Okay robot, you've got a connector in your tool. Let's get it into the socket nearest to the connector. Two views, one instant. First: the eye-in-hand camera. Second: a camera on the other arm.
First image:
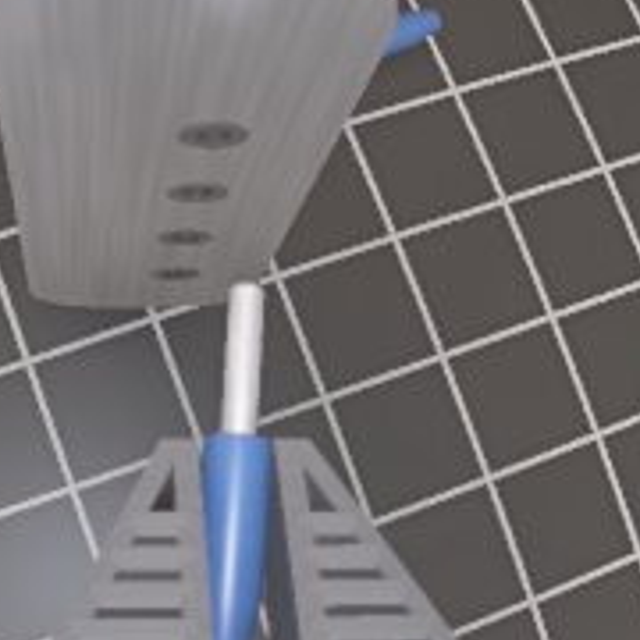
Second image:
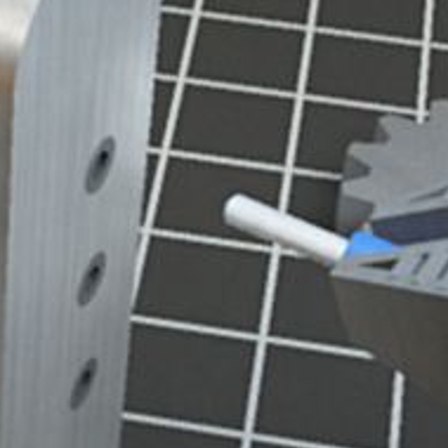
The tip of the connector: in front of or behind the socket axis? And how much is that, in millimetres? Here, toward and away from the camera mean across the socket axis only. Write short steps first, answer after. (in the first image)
The first image: leading end at (247, 286), socket at (213, 135)
The second image: leading end at (229, 207), socket at (100, 165)
Let g be the gap along the axis, d the offset away from the first image's camera, and s the offset to the right in the first image
s ≈ 3.2 mm
In the first image it looks 17.3 mm out along the axis: 0.93 g + 0.37 d = 17.3
In the second image it looks -0.9 mm across the axis (down is positive): 0.65 d - 0.76 s = -0.9
Solving: g = 17.7 mm, d = 2.4 mm
=> 2.4 mm behind

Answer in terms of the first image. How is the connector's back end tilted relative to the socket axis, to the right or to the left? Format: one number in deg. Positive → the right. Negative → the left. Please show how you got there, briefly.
Leading end at (247, 286)
30 mm back along its center line: (230, 547)
If it were straight, that would be at (254, 549)
The difference has a component of 23.4 px to the left
At about 9.03 px/mm, that's 23.4 / 9.03 = 2.6 mm
Its back end leans asin(2.6 / 30) = 5° that way, so its leading end points to the right
=> -5

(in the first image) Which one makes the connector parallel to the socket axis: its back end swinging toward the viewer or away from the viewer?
away
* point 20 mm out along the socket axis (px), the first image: (219, 301)
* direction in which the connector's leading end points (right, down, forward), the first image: [0.09, -0.98, 0.17]
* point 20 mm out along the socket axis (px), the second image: (234, 216)
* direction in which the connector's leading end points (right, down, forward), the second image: [-0.81, -0.37, 0.46]
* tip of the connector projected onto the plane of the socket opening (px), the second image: (111, 162)
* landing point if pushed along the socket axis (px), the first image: (241, 141)
